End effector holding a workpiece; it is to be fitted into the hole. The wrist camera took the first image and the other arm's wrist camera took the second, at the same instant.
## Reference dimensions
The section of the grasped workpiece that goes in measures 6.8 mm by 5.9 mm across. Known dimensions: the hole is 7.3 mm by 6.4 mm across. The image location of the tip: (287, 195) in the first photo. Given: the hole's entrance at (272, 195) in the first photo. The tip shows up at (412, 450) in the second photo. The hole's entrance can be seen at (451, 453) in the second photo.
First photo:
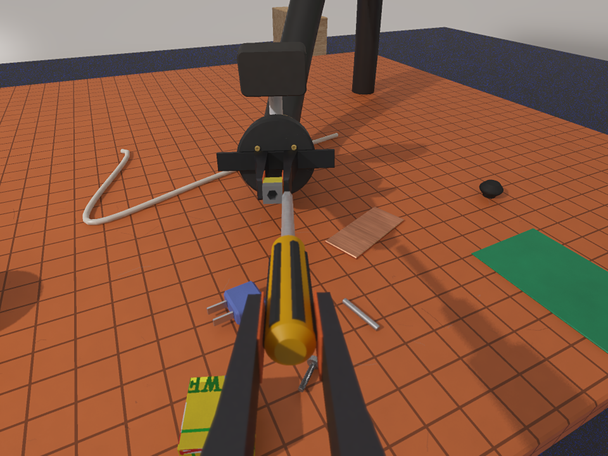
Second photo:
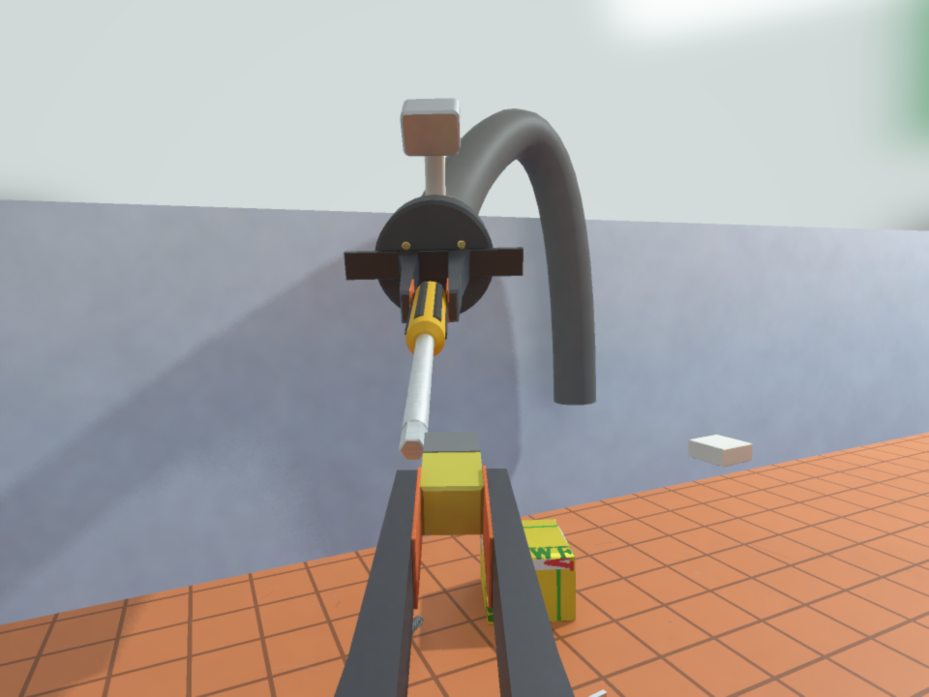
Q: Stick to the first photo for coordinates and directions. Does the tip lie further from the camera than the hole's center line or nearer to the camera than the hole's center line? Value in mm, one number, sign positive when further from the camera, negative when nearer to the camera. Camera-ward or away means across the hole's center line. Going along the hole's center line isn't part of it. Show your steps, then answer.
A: The first photo: tip at (287, 195), hole at (272, 195)
The second photo: tip at (412, 450), hole at (451, 453)
Let g be the gap along the axis, d the offset away from the first photo's camera, and s the offset to the right in the first photo
s ≈ 9.7 mm
In the first photo it looks -0.7 mm out along the axis: 0.29 g + 0.95 d - 0.06 s = -0.7
In the second photo it looks 1.0 mm out along the axis: 0.5 g - 0.86 d - 0.07 s = 1.0
Solving: g = 2.1 mm, d = -0.8 mm
=> -0.8

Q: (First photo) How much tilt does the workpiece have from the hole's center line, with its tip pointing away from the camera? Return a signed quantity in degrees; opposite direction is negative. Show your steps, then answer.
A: If it were straight, the workpiece would be seen about 17° from end-on
It's seen about 17° from end-on
Its rear end leans 17 - 17 = 0°
=> 0

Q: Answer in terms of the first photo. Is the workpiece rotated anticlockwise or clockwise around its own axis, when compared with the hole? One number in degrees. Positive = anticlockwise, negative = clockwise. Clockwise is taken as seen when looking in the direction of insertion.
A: 0
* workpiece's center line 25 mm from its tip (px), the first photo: (287, 208)
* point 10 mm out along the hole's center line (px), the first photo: (272, 199)
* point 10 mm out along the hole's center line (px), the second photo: (451, 434)
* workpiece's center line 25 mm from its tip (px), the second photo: (417, 406)
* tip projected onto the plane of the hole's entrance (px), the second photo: (412, 454)
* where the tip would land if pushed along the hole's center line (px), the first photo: (287, 194)
